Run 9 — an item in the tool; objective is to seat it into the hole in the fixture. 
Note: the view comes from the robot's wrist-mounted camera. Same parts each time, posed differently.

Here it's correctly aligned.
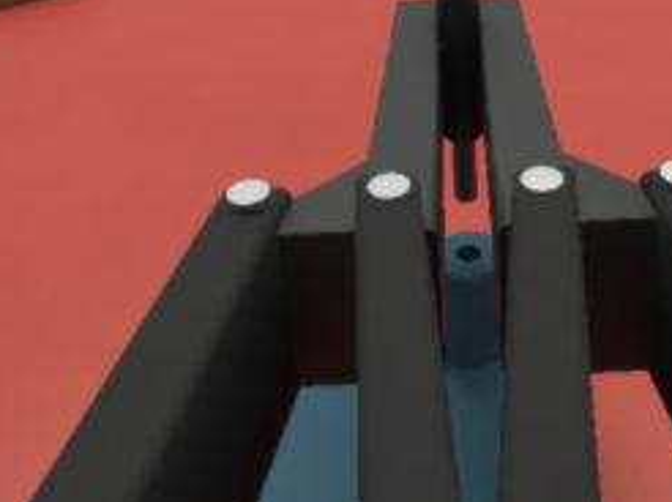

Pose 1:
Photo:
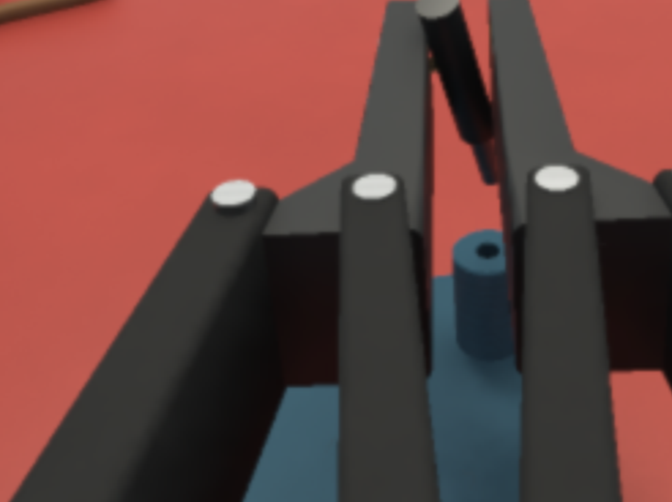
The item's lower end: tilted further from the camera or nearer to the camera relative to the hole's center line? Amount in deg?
17° further

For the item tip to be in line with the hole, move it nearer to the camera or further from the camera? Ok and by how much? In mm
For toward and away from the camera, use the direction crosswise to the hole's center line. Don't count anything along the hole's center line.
1.9 mm further
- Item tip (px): [492, 176]

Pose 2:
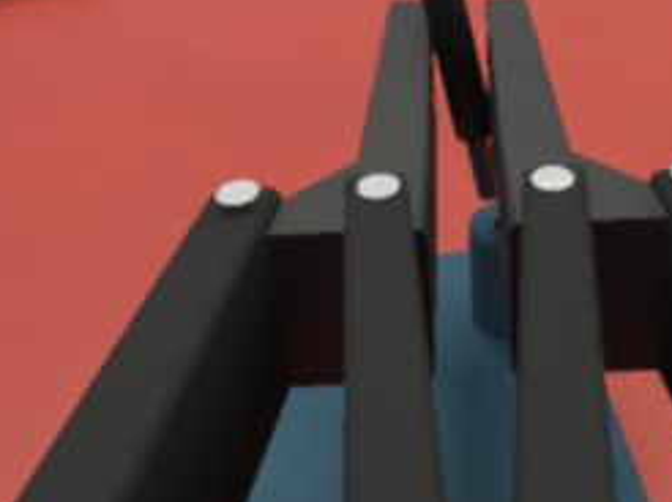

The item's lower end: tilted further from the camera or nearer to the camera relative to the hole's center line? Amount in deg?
0°

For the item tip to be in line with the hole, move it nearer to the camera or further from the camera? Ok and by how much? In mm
0.1 mm further
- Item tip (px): [490, 194]

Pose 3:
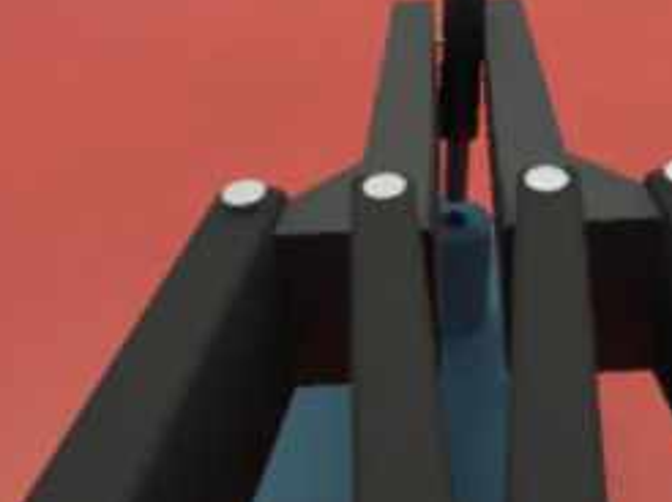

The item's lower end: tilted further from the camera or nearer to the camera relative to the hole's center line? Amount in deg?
0°

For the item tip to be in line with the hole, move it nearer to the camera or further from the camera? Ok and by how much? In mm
0.0 mm
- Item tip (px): [455, 197]
